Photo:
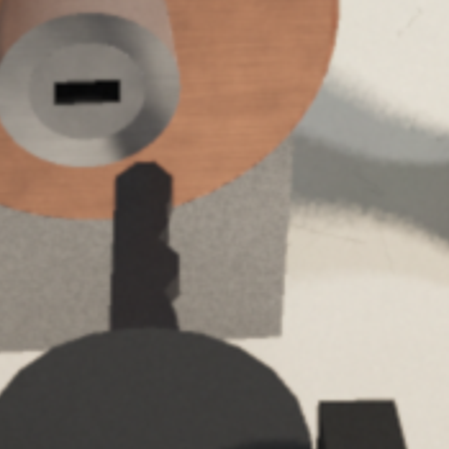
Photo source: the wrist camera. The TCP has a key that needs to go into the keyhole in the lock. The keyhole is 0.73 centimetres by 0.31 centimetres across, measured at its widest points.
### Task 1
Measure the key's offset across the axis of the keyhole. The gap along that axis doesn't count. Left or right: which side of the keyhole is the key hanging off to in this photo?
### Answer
right
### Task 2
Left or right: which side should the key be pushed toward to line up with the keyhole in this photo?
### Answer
left
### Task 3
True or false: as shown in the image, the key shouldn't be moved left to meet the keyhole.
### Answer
False
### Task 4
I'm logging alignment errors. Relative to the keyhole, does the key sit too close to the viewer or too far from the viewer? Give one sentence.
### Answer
It sits too far from the viewer.
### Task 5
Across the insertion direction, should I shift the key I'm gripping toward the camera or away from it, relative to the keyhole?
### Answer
I should shift it toward the camera.
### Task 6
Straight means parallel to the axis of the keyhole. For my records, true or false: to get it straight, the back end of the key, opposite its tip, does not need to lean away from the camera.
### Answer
False
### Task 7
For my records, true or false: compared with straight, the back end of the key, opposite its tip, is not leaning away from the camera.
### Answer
True
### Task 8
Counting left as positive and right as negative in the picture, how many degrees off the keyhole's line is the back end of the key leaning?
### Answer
4°
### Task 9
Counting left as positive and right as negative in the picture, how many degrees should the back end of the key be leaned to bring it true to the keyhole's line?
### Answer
-4°
